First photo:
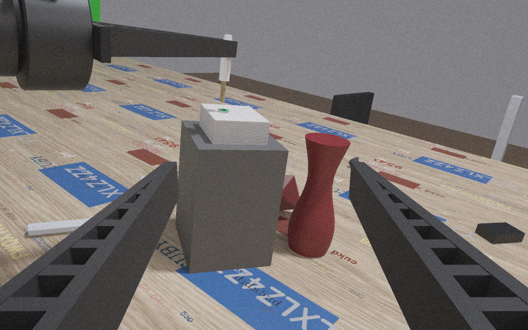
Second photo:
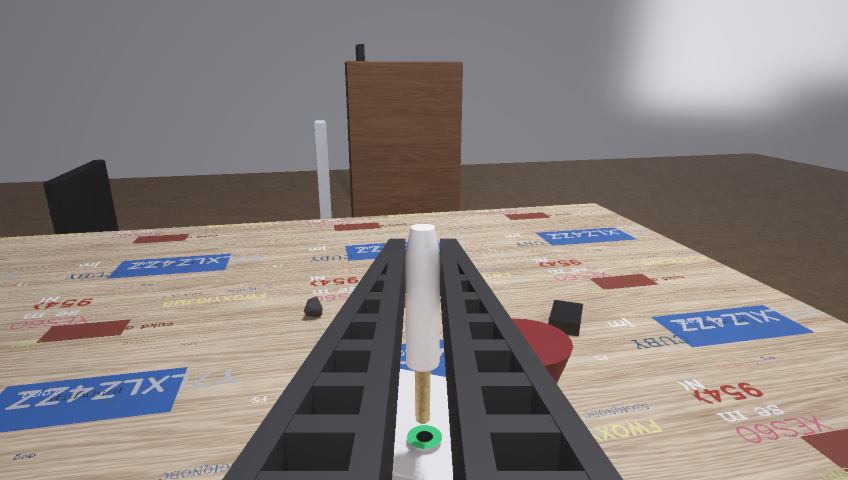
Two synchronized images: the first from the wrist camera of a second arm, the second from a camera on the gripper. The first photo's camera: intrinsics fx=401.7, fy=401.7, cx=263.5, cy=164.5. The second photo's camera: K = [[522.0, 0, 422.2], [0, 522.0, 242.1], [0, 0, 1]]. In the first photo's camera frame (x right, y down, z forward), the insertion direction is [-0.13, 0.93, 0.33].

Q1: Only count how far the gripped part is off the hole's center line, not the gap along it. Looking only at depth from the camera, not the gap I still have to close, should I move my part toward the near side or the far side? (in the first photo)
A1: Toward the far side.
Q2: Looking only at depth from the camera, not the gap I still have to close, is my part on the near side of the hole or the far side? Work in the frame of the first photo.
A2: It's on the near side.
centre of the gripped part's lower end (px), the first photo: x=222, y=101
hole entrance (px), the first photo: x=223, y=109
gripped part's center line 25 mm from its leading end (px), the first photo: x=224, y=71
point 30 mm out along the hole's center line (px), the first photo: x=227, y=74
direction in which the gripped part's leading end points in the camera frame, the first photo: [-0.13, 0.93, 0.33]
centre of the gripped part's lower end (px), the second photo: x=422, y=420
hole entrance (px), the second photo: x=424, y=436
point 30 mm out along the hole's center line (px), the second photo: x=424, y=340
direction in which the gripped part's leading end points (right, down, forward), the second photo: [0.00, 0.95, 0.32]
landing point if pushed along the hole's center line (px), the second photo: x=422, y=441
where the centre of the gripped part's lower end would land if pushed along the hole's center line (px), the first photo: x=221, y=109
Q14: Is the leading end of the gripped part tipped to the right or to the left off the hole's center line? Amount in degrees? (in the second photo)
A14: 0°
